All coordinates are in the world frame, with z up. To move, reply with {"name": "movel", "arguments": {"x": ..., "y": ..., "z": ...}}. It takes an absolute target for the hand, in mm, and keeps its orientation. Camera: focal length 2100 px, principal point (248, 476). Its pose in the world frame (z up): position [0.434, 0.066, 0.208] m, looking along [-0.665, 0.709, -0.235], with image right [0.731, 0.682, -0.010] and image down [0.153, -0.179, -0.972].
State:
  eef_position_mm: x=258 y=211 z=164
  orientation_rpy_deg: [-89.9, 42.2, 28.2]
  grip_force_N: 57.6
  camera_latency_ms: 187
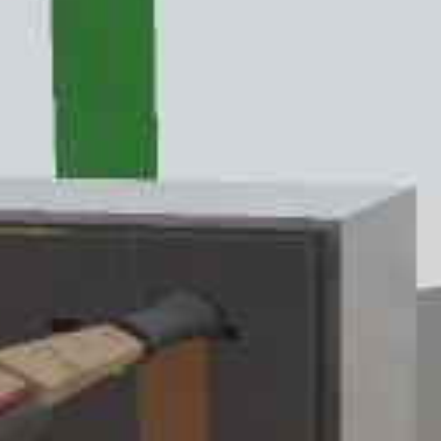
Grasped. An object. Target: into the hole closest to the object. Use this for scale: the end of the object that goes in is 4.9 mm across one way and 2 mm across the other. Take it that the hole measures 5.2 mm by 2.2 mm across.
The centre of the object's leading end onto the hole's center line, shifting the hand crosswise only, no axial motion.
{"name": "movel", "arguments": {"x": 258, "y": 211, "z": 160}}
